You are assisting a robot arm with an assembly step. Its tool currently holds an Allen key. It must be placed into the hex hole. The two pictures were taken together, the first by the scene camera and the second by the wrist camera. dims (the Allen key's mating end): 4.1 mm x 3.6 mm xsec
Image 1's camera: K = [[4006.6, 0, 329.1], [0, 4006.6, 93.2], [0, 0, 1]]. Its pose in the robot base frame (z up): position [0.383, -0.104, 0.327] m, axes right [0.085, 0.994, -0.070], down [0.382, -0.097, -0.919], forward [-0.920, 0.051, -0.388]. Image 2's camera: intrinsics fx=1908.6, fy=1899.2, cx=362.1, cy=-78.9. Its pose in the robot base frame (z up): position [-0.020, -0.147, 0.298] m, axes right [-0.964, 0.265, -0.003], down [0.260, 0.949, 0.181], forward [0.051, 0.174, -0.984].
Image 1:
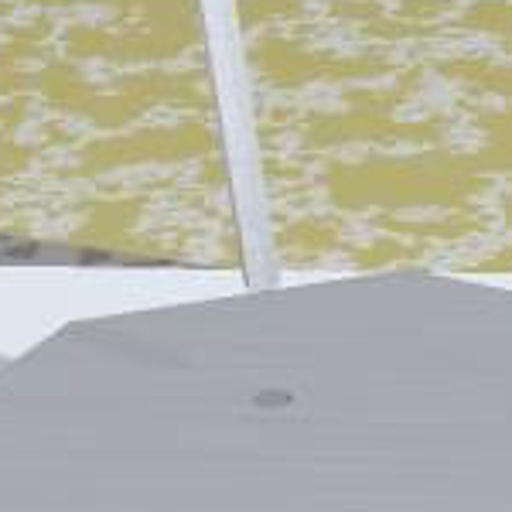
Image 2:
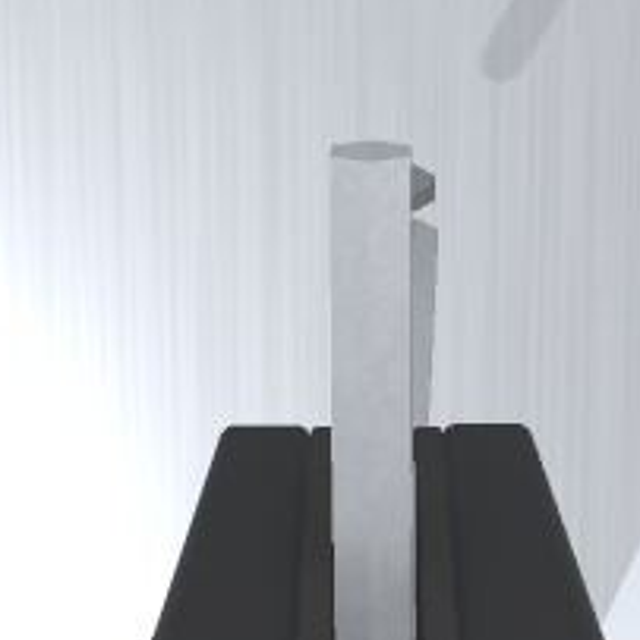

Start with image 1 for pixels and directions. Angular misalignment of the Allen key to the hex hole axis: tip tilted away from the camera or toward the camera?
Away

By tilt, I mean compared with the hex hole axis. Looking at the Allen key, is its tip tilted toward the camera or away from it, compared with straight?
away

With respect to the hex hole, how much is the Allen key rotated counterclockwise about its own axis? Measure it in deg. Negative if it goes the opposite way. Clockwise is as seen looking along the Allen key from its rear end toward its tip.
0

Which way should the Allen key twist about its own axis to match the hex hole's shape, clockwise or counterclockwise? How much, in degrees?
0°

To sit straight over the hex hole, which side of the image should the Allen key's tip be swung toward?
Left

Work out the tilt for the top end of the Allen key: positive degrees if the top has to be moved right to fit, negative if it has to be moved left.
+4°
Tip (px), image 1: (262,285)
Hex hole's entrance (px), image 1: (271,398)
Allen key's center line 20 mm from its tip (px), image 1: (235,120)
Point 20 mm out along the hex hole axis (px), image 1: (257,233)
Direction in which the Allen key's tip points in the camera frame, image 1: [0.14, 0.90, 0.42]
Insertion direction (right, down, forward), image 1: [0.07, 0.92, 0.39]
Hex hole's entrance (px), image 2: (413,188)
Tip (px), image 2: (417,239)
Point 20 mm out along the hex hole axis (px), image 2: (418,264)
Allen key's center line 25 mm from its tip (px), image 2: (408,337)
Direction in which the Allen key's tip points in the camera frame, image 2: [0.05, -0.12, 0.99]
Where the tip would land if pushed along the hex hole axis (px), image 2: (413,188)
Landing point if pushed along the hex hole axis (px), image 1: (272,398)
